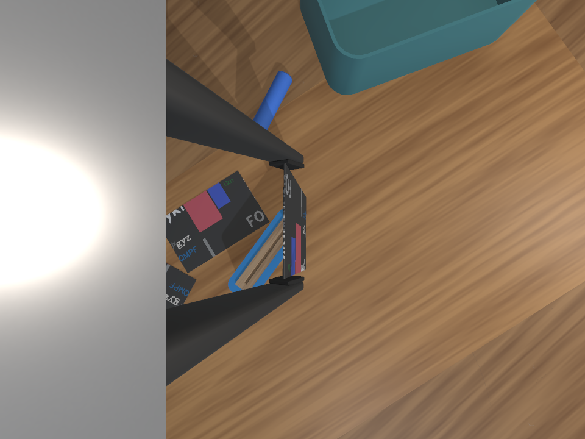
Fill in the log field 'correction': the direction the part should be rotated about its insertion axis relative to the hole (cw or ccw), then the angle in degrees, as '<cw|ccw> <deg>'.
cw 36
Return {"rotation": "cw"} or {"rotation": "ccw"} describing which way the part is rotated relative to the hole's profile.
{"rotation": "ccw"}
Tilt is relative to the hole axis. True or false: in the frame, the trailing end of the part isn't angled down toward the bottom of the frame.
True
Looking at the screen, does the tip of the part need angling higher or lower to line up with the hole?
Higher
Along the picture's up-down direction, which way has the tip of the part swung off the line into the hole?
Downward
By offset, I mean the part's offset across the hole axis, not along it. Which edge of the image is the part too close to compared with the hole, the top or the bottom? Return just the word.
top
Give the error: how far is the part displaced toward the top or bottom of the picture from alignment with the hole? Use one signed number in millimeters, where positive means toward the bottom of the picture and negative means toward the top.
-15.7 mm
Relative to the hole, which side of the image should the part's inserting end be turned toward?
Left
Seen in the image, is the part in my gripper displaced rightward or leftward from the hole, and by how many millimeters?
Rightward, 29.1 mm
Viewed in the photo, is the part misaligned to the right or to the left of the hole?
Right
